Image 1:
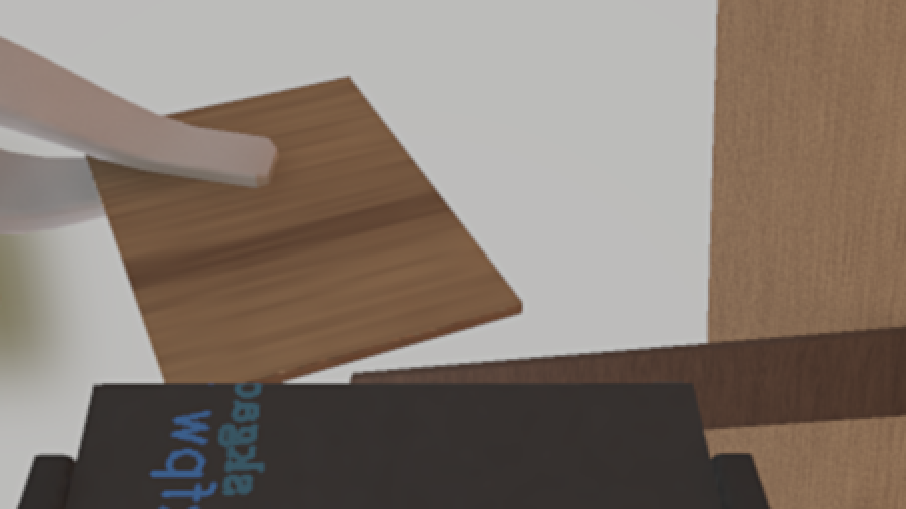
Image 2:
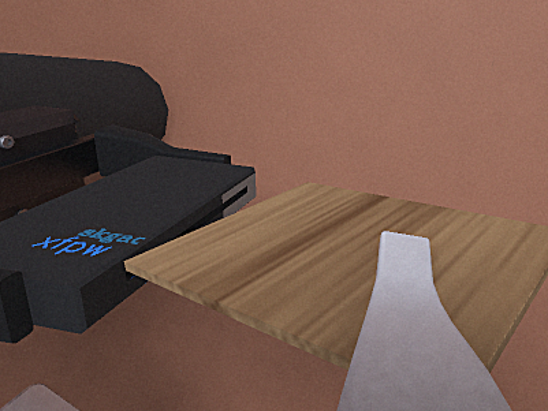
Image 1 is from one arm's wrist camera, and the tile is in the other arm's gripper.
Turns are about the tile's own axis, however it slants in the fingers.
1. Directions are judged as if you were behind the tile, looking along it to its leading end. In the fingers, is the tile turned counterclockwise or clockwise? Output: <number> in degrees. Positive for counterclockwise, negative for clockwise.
+3
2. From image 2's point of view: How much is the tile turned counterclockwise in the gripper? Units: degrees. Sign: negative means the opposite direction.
+3
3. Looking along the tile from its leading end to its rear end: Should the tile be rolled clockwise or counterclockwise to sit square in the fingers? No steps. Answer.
Counterclockwise
